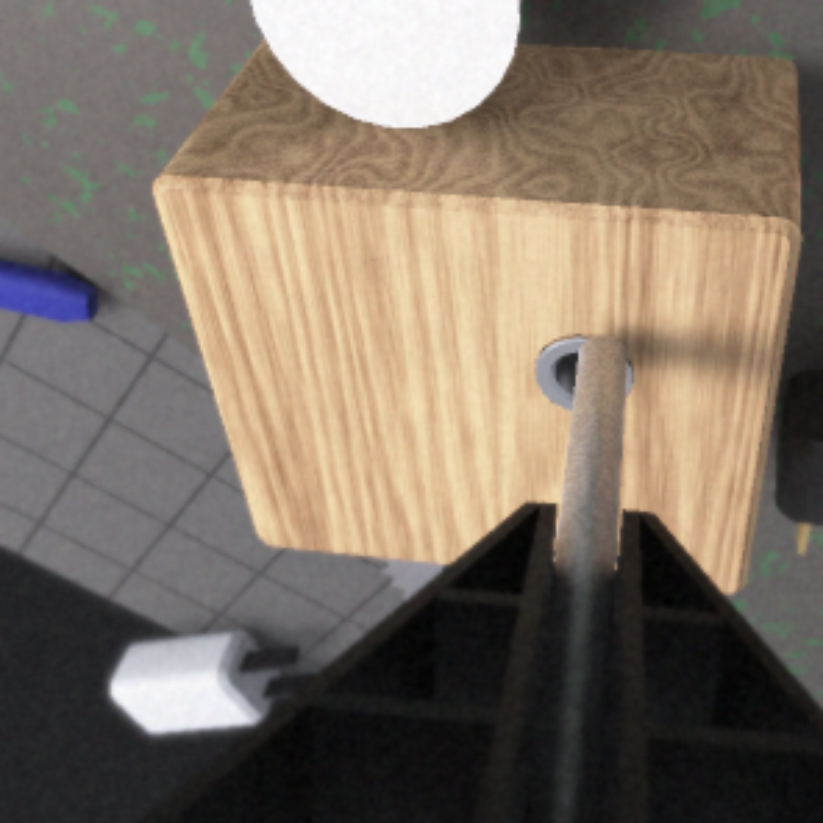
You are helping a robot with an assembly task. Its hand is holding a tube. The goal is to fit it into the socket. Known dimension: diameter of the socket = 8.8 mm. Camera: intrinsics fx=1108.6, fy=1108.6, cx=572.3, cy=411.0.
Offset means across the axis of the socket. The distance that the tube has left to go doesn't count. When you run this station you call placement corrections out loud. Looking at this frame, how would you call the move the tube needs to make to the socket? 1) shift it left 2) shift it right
1
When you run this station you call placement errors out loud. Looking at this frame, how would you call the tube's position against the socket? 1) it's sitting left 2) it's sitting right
2
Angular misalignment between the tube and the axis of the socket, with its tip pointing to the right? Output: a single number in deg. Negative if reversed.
-2.8
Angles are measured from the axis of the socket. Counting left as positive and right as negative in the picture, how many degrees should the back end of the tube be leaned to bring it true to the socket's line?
2.8°
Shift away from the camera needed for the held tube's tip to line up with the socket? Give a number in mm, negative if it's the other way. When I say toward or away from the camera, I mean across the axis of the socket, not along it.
+6.5
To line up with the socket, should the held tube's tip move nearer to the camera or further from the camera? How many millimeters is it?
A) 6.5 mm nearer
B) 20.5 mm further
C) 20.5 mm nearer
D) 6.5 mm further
D
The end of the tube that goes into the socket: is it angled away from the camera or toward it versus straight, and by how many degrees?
Away from the camera, 7.4°
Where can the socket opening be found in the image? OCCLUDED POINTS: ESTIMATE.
(583, 379)
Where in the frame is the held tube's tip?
(603, 355)
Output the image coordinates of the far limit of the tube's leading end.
(599, 375)
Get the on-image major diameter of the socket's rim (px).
59 px
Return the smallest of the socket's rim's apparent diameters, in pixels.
44 px
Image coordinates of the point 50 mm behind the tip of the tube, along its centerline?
(580, 614)
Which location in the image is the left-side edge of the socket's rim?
(554, 373)
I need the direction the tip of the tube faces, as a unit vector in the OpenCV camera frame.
[0.07, -0.59, 0.80]
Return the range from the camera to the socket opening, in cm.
16.4 cm
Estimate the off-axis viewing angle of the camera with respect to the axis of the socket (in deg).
42.1°
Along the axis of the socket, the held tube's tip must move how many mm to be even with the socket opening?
1.5 mm
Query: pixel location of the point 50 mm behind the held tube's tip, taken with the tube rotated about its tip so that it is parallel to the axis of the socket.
(550, 647)
